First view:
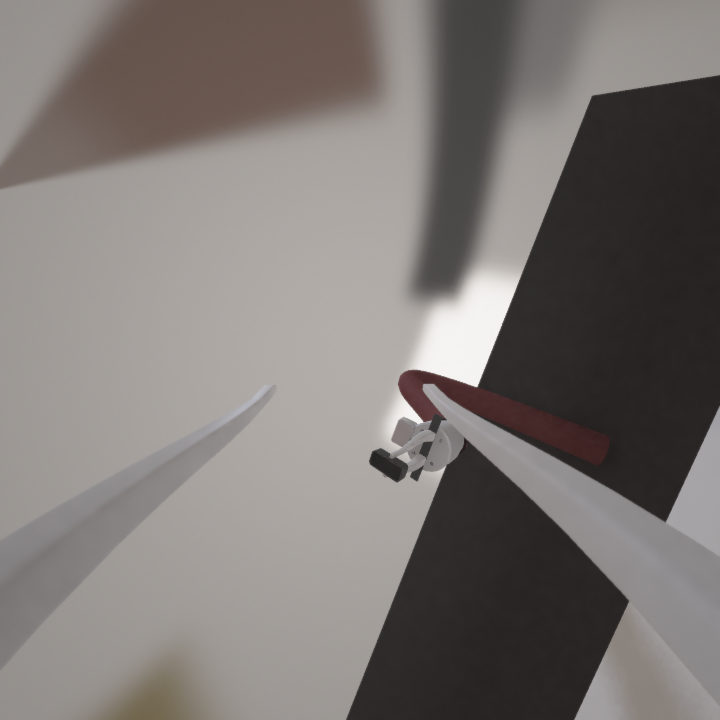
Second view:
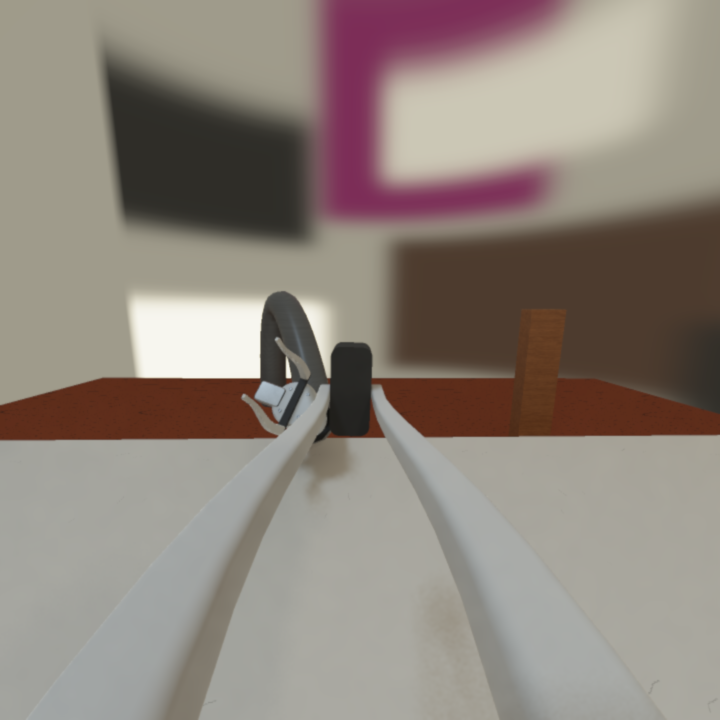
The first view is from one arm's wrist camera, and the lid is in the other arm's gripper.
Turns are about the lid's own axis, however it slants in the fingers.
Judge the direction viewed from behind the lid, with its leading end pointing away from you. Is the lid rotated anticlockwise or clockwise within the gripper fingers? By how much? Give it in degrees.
clockwise, 2°

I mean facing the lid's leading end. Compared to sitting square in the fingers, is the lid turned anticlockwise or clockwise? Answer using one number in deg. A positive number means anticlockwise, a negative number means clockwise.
2

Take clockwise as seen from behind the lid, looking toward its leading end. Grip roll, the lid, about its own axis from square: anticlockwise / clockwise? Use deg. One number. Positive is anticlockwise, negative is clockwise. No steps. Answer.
-2
